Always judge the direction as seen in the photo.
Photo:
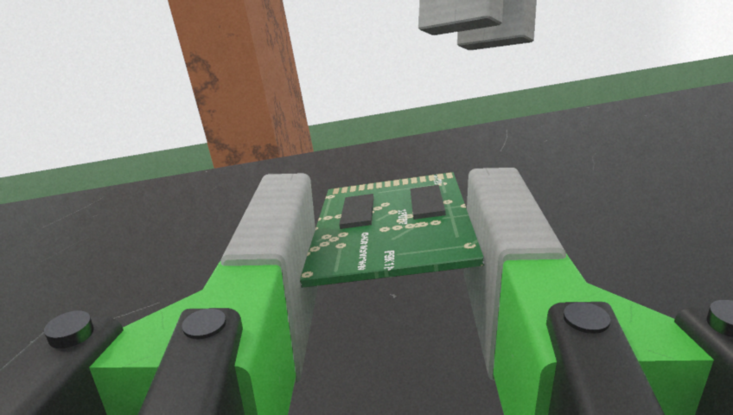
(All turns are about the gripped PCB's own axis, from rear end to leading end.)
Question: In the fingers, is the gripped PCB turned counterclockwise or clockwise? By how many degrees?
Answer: 7° counterclockwise

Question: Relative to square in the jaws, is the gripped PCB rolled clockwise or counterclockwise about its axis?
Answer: Counterclockwise
